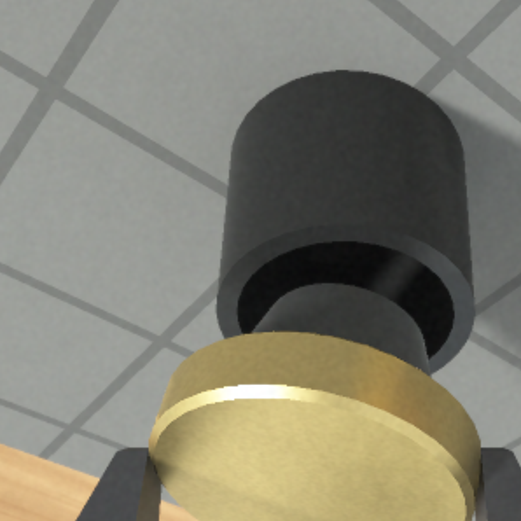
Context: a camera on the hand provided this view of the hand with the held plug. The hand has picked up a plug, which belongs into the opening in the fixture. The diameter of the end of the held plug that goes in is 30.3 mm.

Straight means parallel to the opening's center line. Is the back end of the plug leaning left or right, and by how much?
Left, 10°

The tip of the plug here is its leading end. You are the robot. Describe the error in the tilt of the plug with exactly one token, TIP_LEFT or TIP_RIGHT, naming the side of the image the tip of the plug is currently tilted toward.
TIP_RIGHT

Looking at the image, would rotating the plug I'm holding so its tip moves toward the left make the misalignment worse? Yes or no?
No
